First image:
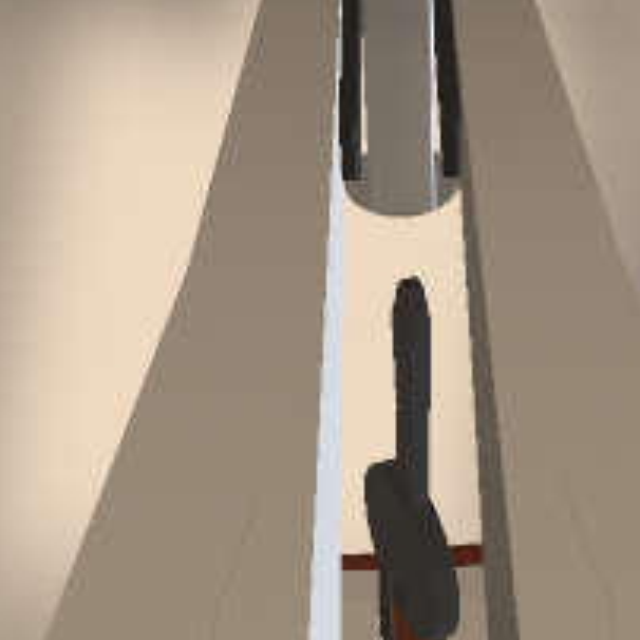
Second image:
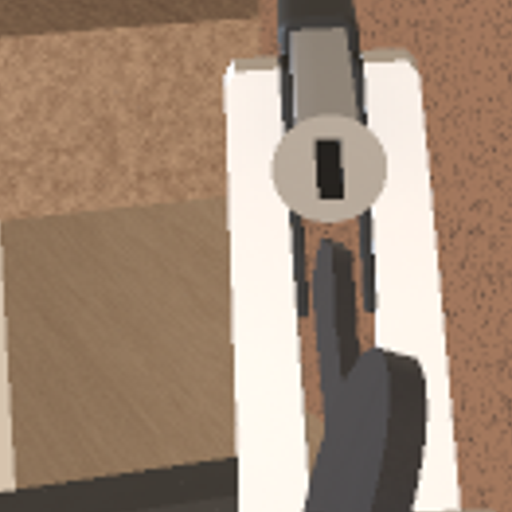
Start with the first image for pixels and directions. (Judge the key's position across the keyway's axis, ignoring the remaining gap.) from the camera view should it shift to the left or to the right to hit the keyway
to the left
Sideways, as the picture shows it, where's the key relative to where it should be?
Too far right
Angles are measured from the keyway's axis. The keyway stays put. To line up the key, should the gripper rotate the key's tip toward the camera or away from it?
Rotate the tip 4° toward the camera.
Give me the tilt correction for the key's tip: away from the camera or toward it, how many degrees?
Toward the camera, 4°
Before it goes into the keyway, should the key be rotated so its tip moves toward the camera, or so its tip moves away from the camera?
It should be rotated so its tip moves toward the camera.
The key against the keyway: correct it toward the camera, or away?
away
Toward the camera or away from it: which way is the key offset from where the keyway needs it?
Toward
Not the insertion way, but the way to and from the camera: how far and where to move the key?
4.2 mm farther from the camera
